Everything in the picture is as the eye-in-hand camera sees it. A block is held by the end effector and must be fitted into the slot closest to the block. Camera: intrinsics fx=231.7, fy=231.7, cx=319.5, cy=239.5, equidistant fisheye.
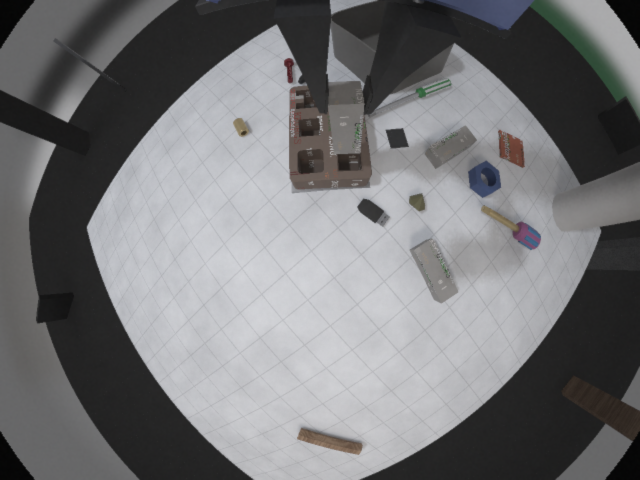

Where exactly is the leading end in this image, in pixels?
[346, 142]
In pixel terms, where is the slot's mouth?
[349, 159]
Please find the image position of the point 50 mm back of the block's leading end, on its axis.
[345, 108]
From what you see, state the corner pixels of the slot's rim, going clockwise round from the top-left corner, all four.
[337, 149], [360, 148], [362, 169], [338, 170]
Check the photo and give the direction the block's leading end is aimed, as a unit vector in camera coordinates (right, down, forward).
[0.11, 0.16, 0.98]
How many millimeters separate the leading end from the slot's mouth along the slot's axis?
Unclear from this far: probably 16 to 43 mm. A closer look would help.
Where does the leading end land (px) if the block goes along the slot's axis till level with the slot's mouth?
[344, 157]
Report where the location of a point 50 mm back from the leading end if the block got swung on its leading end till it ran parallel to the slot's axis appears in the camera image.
[349, 112]
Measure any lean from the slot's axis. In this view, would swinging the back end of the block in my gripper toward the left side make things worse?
Yes
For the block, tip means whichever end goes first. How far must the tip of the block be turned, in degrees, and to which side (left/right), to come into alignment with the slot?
4 degrees, left
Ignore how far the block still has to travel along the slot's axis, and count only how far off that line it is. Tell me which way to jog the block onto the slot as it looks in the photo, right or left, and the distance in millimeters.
Right, 6 millimeters
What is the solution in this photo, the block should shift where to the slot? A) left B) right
B
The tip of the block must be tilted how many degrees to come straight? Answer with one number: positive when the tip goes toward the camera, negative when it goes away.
-4°
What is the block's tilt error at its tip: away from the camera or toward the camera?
The tip is off by 4° toward the camera.
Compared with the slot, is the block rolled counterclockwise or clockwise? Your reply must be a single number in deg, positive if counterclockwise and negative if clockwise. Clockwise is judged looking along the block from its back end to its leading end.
-1
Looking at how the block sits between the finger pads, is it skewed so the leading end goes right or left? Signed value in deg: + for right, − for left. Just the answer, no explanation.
6
